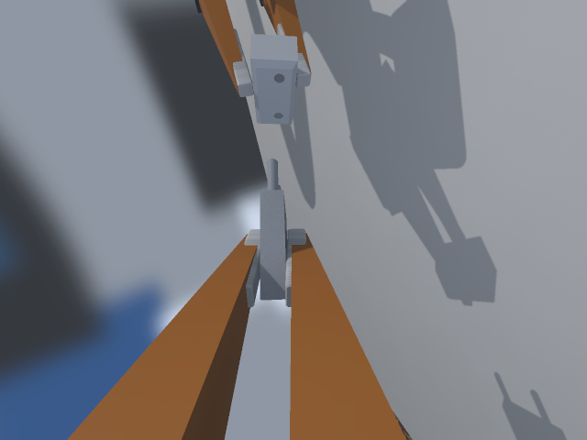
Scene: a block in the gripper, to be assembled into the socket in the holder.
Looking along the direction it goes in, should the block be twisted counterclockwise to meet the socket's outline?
No.
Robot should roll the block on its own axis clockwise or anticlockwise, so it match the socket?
clockwise
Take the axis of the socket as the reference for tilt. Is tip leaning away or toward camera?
toward
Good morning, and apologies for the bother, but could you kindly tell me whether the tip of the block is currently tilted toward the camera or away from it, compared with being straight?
Toward
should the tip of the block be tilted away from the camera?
yes
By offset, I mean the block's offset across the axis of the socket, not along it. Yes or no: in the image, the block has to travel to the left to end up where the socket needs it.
No
